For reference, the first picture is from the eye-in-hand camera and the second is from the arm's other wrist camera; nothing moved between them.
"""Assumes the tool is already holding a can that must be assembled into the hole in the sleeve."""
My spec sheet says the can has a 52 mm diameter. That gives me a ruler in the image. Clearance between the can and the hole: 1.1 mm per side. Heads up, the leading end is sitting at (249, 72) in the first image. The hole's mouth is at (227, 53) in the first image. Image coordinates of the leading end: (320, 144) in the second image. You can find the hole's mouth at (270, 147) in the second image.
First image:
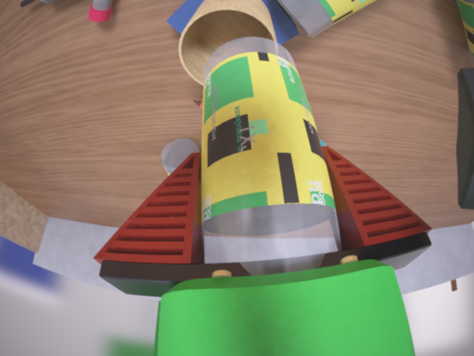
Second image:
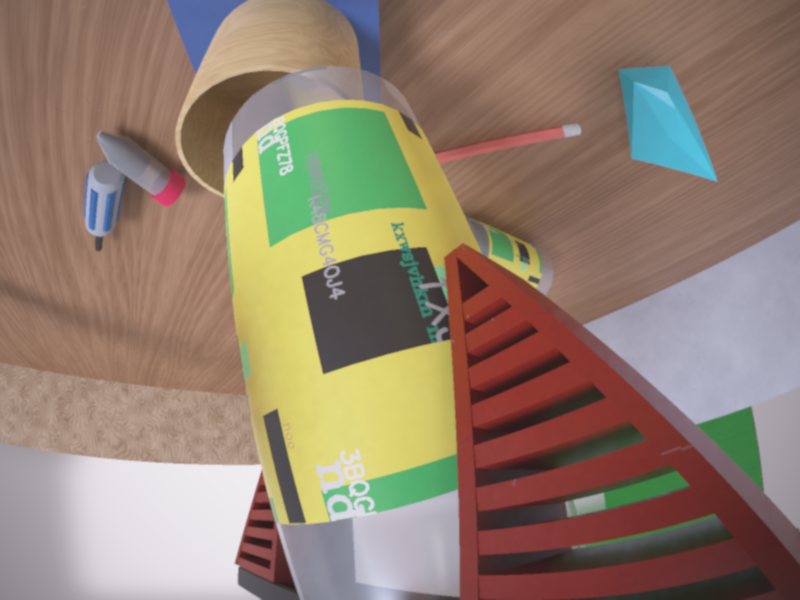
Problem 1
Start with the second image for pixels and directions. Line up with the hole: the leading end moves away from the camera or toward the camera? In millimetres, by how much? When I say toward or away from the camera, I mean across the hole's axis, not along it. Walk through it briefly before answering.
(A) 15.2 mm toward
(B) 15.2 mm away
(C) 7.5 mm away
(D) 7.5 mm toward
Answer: The second image: leading end at (320, 144), hole at (270, 147)
The first image: leading end at (249, 72), hole at (227, 53)
Let g be the gap along the axis, d the offset away from the second image's camera, and s the offset to the right in the second image
s ≈ 14.1 mm
In the second image it looks -2.3 mm out along the axis: 0.69 g + 0.72 d - 0.06 s = -2.3
In the first image it looks 14.2 mm across the axis (right is positive): -0.82 d + 0.57 s = 14.2
Solving: g = 5.7 mm, d = -7.5 mm
Answer: C
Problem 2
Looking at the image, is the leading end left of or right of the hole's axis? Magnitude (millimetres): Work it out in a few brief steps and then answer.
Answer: Leading end at (320, 144), hole at (270, 147)
Gap along the axis ≈ 5.8 mm
Pushed straight in, it lands at (320, 130)
Its miss has a component of 48.8 px right
Scale that way ≈ 3.46 px/mm
Offset = 48.8 / 3.46 = 14.1 mm
Answer: right, 14.1 mm
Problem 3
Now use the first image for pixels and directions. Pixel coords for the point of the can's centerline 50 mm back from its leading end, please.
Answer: (260, 145)
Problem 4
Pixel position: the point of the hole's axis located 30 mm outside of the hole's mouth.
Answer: (223, 81)
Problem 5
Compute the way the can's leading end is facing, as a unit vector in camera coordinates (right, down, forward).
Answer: [-0.05, -0.91, 0.41]
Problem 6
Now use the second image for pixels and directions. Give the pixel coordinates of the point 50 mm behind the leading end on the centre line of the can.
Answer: (364, 309)
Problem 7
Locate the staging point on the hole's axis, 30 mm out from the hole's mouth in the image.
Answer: (261, 231)
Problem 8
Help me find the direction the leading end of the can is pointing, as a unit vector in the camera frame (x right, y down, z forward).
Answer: [-0.28, -0.88, 0.38]
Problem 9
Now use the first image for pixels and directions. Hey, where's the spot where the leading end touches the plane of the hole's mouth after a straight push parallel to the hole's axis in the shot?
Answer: (249, 67)
